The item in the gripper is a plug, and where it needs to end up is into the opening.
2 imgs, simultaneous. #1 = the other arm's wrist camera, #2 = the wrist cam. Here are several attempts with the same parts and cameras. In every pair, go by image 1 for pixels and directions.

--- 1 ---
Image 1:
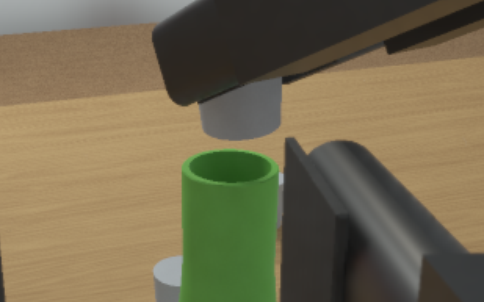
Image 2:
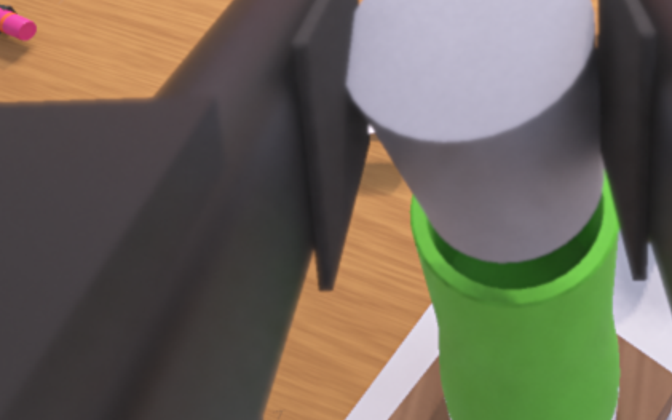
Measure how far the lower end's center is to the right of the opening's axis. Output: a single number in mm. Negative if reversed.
3

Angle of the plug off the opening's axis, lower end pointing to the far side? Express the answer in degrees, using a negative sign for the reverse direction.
4

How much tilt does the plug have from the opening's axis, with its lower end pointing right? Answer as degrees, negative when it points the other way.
5

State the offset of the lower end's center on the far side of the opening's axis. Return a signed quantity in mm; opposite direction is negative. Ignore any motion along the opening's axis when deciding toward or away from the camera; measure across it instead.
-3

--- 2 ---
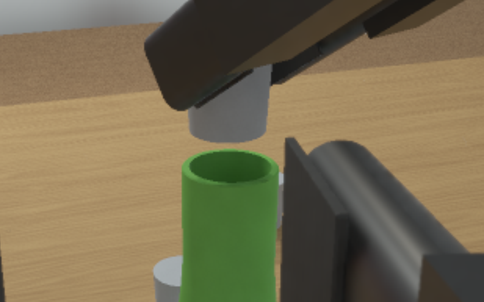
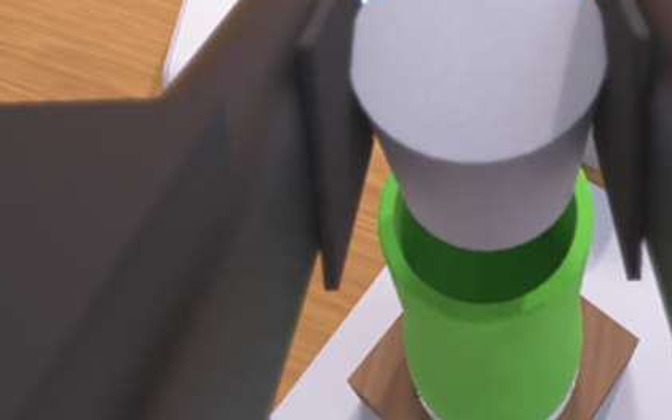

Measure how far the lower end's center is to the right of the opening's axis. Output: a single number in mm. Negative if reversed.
-1

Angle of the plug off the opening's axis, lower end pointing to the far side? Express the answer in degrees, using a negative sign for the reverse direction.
1

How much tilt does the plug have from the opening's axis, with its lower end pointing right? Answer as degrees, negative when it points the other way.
1

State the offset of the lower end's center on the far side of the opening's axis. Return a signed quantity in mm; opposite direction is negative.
2
